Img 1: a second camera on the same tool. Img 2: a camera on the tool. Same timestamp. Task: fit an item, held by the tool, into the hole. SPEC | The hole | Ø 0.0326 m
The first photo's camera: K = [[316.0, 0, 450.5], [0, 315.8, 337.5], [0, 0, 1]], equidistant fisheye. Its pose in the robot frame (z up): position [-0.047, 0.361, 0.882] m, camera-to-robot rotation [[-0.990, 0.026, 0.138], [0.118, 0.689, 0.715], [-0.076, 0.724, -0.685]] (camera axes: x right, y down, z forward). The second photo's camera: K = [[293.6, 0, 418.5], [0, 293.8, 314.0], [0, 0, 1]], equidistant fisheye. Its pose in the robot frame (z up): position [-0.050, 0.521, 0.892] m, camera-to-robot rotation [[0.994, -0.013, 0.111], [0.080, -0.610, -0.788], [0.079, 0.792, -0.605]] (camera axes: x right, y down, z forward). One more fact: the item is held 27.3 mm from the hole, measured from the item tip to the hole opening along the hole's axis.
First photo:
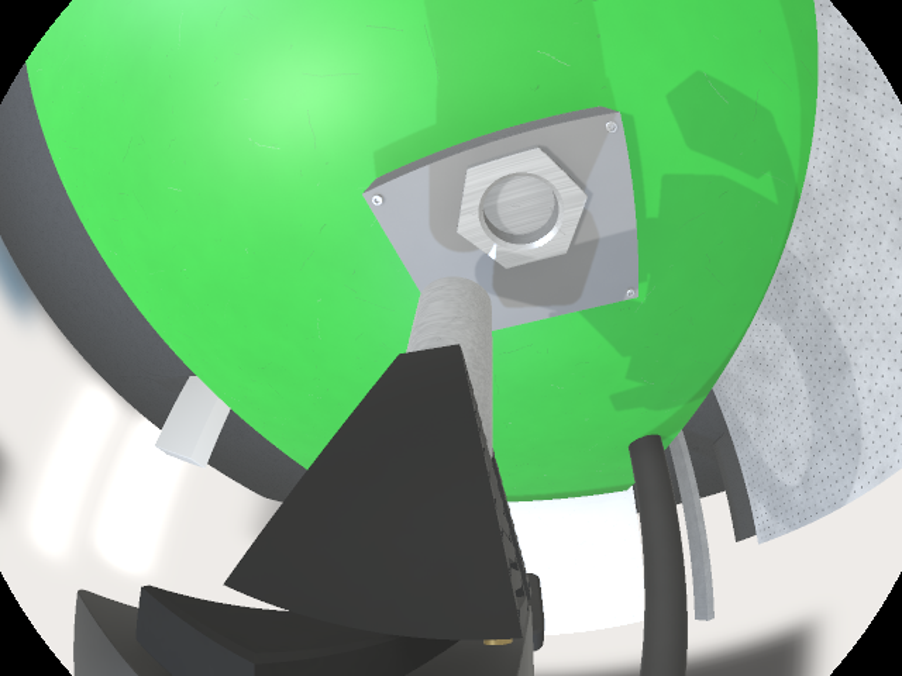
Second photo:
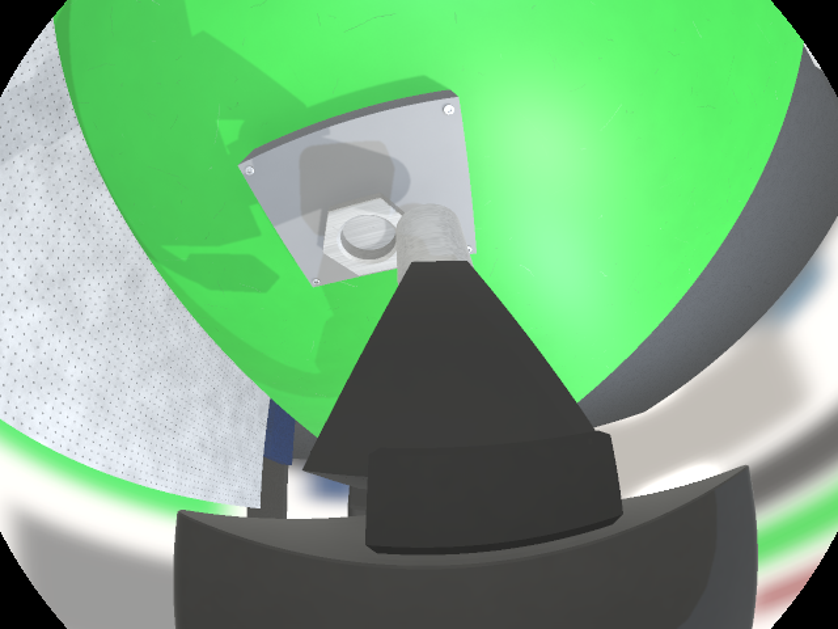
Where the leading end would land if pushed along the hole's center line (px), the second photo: x=423, y=200
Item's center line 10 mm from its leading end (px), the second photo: x=431, y=245
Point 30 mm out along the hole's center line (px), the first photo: x=531, y=249
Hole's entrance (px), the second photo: x=368, y=241
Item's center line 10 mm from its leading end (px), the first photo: x=453, y=323
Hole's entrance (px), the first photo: x=521, y=213
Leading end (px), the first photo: x=454, y=306
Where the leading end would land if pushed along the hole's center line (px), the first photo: x=458, y=268
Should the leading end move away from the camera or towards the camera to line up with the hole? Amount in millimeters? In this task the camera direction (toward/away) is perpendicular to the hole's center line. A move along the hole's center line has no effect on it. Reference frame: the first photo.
27.5 mm towards
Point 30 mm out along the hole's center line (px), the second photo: x=365, y=277
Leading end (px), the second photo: x=428, y=231
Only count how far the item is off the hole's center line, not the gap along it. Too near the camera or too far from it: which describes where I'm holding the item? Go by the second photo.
Too near the camera.
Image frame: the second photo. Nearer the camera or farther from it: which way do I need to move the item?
Farther from it.
